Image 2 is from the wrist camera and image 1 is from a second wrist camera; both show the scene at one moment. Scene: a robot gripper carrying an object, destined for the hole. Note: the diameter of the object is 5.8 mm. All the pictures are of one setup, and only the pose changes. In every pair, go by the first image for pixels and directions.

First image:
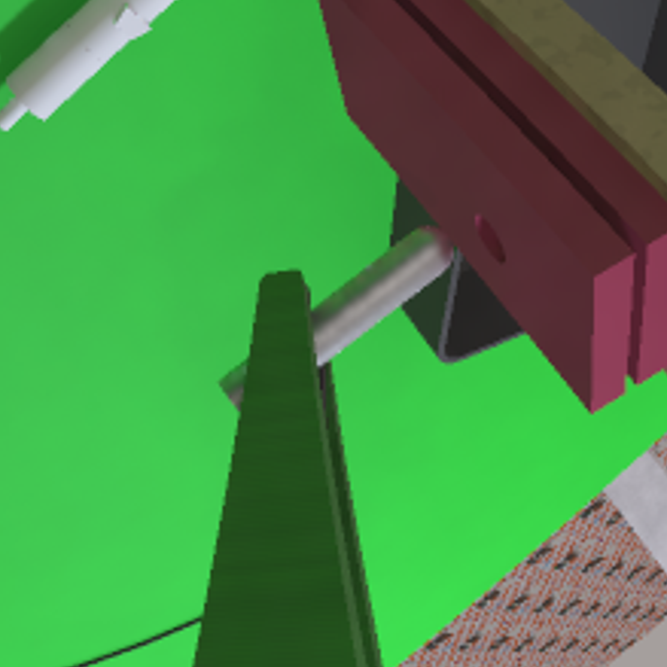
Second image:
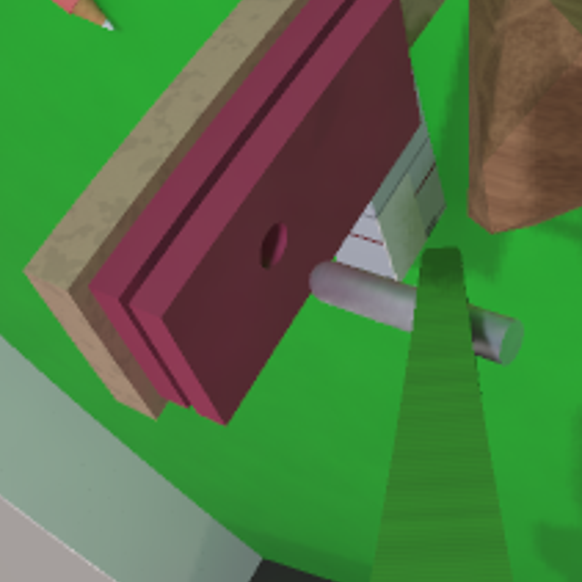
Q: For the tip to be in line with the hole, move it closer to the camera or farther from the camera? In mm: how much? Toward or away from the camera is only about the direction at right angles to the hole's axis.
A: Farther, 4 mm
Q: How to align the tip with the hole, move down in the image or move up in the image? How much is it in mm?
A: Down, 3 mm
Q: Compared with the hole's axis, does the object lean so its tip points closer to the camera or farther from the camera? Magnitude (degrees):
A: Closer, 6°
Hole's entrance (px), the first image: [490, 239]

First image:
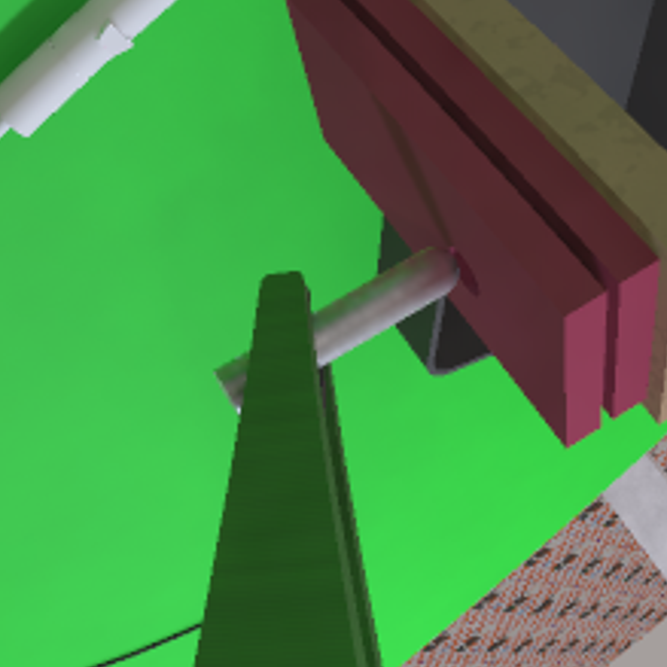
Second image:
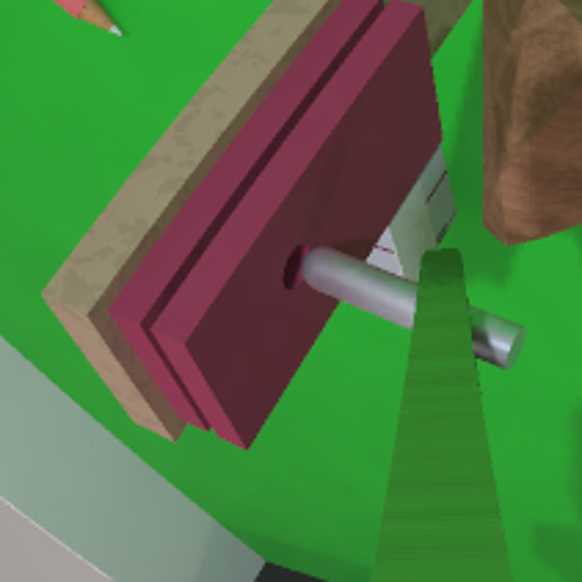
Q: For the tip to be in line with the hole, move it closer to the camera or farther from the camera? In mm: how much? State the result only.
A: 0 mm
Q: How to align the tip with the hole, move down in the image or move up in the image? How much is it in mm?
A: Down, 2 mm
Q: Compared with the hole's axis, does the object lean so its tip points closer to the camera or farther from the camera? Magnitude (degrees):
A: Farther, 2°
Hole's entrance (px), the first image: [464, 271]

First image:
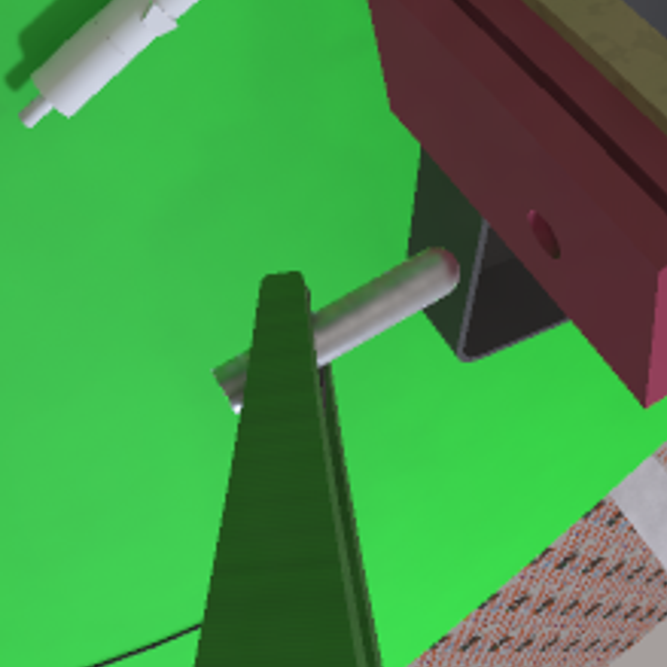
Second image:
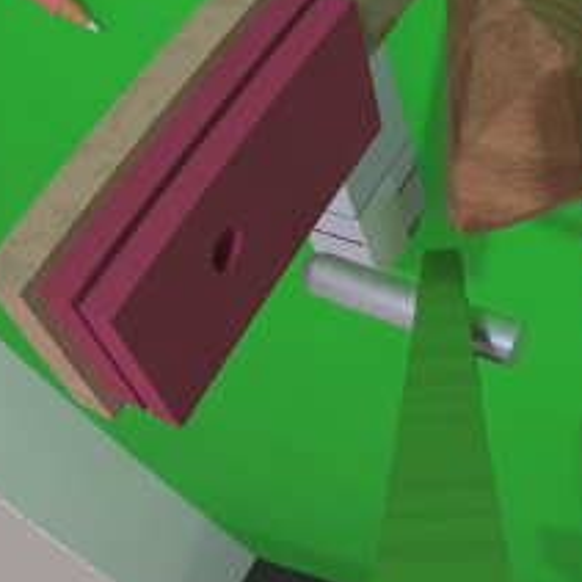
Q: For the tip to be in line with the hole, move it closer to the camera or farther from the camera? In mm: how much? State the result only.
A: 0 mm
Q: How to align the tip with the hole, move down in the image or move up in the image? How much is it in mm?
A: Down, 3 mm
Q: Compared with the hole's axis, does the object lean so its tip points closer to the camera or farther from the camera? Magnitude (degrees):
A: 0°
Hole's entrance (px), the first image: [544, 234]

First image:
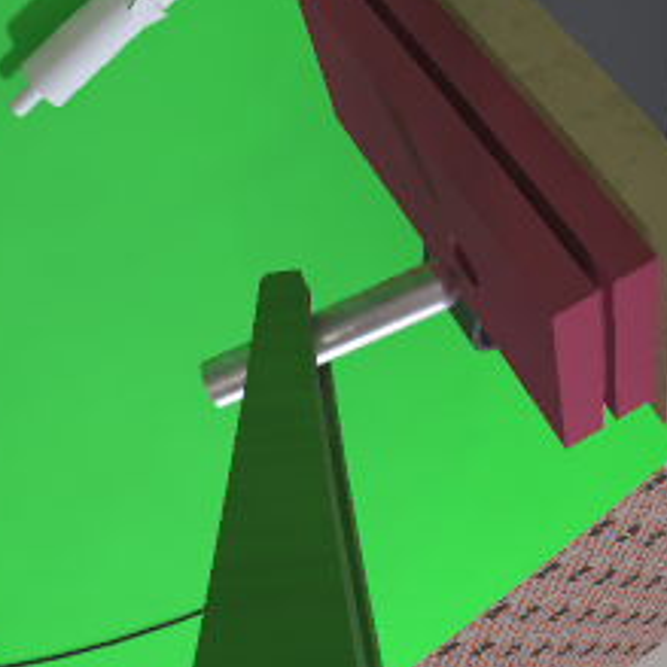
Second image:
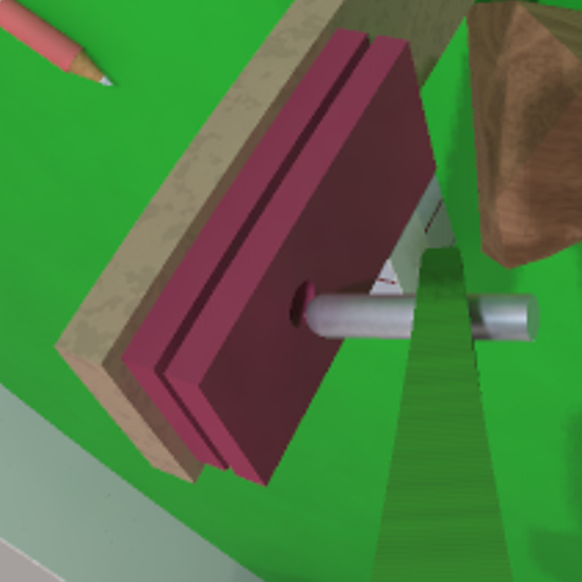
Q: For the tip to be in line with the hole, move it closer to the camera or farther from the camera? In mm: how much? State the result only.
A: Farther, 1 mm
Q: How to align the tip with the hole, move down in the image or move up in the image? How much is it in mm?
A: Up, 1 mm
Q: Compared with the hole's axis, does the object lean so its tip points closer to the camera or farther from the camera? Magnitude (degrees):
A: Closer, 14°
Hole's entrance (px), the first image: [463, 262]

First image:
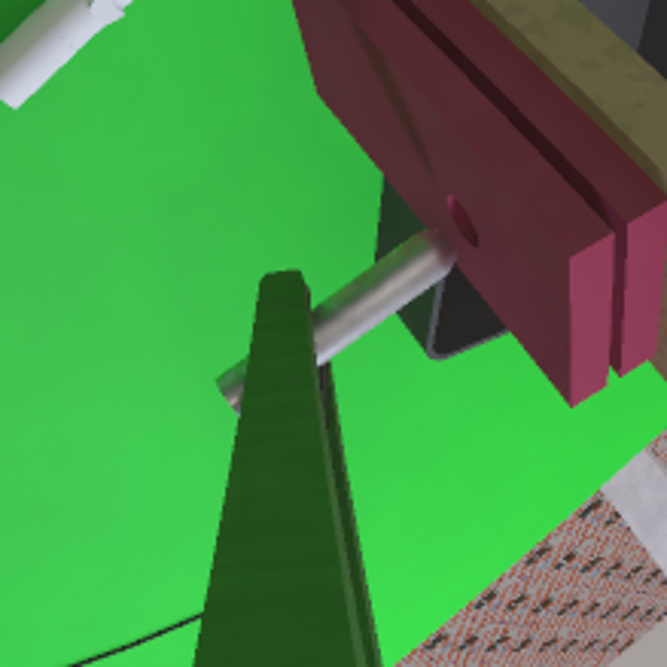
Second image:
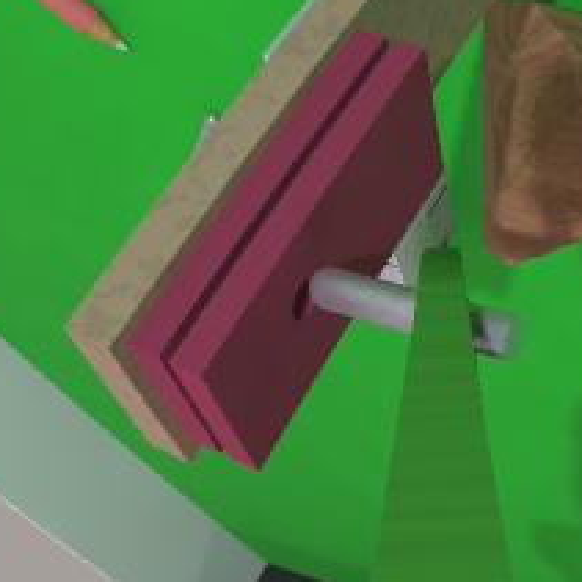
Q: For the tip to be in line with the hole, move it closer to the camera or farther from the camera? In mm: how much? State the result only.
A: Closer, 3 mm
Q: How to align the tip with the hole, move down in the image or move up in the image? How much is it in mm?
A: Up, 1 mm
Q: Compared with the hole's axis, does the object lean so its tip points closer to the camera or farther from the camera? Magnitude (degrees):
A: Closer, 9°
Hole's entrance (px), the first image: [462, 221]

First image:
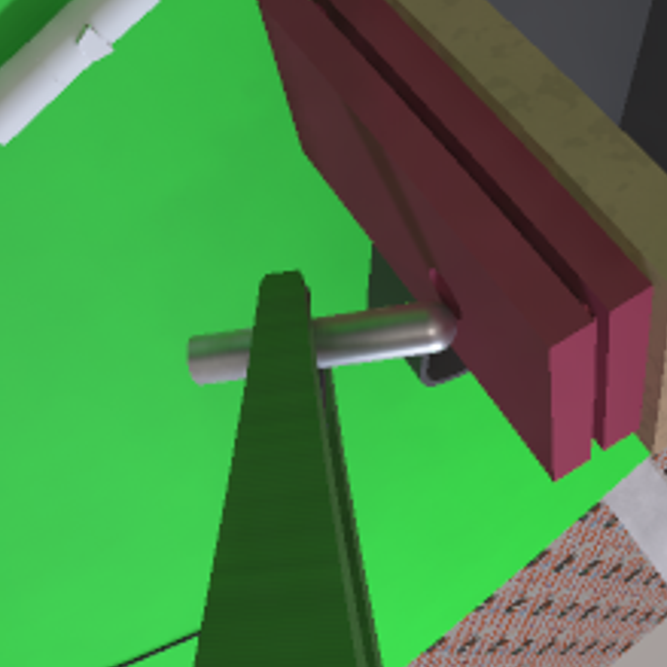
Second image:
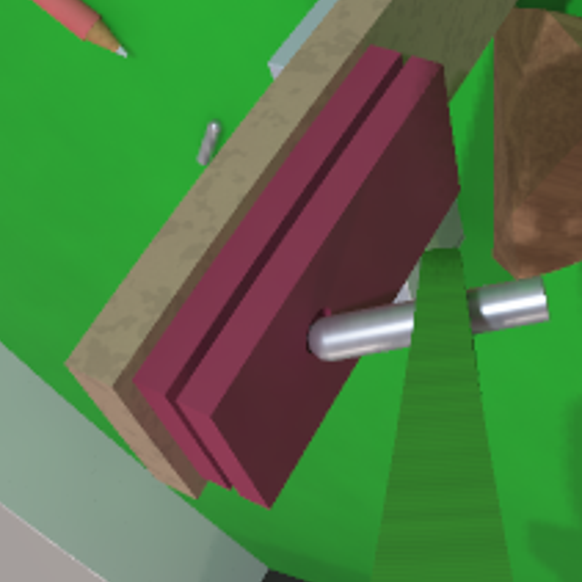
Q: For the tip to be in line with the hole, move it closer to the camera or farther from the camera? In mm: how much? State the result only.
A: 0 mm
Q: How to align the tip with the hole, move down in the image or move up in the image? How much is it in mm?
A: Up, 3 mm
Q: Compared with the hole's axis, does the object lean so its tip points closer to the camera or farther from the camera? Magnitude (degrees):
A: Closer, 24°
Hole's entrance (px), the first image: [445, 294]
